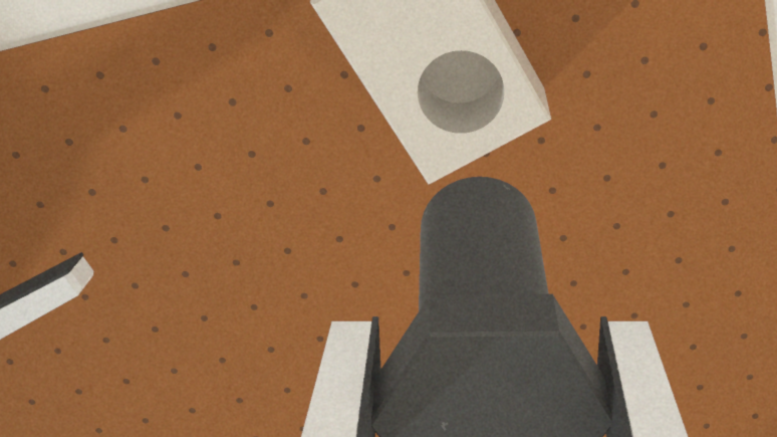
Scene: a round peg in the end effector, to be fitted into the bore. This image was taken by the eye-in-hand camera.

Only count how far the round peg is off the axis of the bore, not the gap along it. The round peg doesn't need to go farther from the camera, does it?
Yes, it does.
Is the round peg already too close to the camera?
Yes
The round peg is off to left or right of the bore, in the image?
Right
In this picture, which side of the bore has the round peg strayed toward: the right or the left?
It has strayed toward the right.
